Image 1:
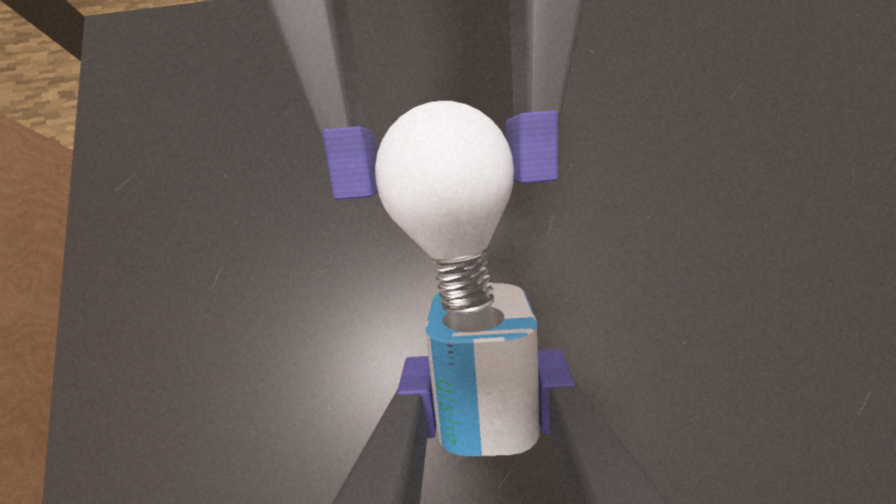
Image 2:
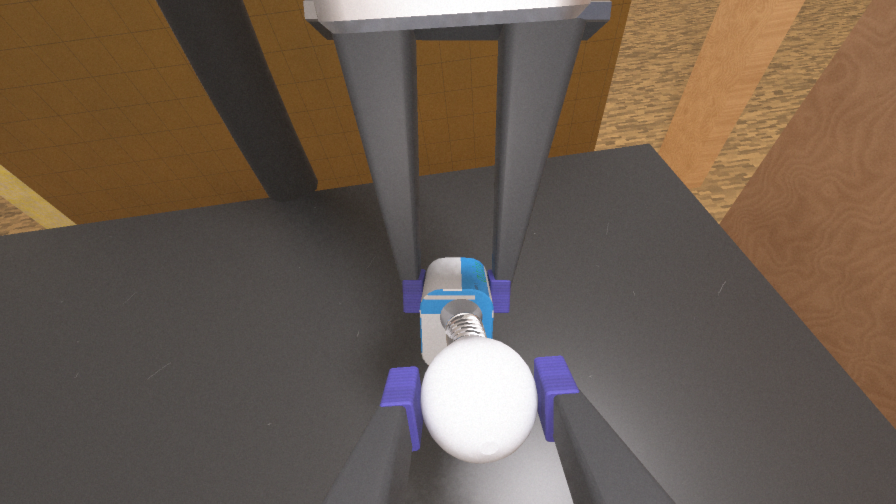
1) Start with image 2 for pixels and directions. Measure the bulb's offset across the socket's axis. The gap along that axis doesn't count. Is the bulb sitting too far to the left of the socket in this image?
No
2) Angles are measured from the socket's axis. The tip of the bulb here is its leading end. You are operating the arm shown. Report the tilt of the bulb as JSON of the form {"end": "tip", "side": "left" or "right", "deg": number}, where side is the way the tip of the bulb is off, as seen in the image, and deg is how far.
{"end": "tip", "side": "left", "deg": 5.7}
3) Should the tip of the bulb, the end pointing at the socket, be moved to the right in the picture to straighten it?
Yes
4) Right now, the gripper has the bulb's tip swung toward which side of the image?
Left
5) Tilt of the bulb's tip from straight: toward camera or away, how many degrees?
Toward, 3.2°
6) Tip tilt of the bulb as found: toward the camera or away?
As found, the tip is tilted 3.2° toward the camera.
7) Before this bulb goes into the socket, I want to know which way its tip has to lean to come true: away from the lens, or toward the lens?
Away from the lens
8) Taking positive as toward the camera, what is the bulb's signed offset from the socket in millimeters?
-2.6 mm
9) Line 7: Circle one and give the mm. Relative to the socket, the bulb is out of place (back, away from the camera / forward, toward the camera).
Back, away from the camera, 2.6 mm
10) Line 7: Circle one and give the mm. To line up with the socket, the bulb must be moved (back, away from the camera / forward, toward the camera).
Forward, toward the camera, 2.6 mm
